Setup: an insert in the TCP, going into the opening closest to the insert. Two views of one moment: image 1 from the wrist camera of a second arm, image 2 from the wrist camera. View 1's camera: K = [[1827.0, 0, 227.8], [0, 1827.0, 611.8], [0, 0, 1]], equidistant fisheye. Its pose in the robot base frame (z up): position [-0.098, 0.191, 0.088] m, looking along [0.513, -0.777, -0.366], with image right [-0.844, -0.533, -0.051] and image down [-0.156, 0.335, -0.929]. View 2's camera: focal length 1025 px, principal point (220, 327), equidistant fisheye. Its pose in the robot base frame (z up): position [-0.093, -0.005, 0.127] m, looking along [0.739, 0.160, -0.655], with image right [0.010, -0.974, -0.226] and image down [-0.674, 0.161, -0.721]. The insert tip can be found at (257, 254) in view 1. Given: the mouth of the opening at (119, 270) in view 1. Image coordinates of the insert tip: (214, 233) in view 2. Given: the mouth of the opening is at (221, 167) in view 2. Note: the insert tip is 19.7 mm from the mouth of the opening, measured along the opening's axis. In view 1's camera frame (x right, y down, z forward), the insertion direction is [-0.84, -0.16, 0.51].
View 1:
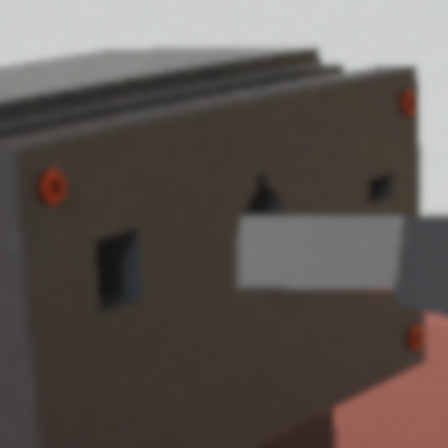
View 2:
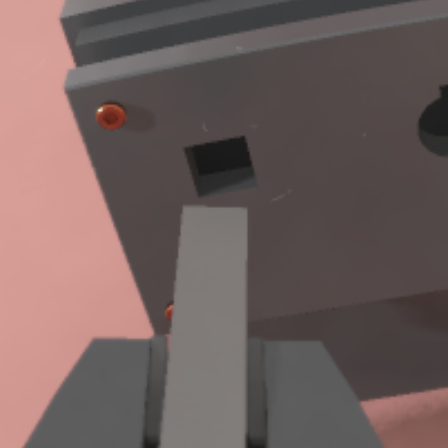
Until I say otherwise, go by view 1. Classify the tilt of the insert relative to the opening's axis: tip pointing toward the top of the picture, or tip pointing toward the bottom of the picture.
down
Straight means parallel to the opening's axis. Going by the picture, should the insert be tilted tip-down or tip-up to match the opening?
tip-up
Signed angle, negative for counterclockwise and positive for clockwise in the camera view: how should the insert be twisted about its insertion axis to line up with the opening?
-14°
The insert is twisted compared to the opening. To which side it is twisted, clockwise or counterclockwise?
Clockwise
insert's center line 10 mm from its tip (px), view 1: (333, 254)
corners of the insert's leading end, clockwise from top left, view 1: (239, 216), (276, 223), (274, 291), (237, 287)
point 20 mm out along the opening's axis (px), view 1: (260, 279)
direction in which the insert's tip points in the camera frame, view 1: [-0.84, -0.10, 0.53]
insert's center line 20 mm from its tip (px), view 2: (209, 333)
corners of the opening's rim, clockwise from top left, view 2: (183, 147), (245, 135), (258, 186), (198, 197)
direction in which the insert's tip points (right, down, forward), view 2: [0.02, -0.63, 0.77]
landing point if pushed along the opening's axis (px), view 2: (216, 150)
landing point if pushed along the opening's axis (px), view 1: (117, 246)
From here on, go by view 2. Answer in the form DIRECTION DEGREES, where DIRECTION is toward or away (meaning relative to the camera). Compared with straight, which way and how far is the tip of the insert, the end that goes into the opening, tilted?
away 3
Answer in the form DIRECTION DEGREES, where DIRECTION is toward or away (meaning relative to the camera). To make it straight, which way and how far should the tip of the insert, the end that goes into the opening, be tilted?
toward 3
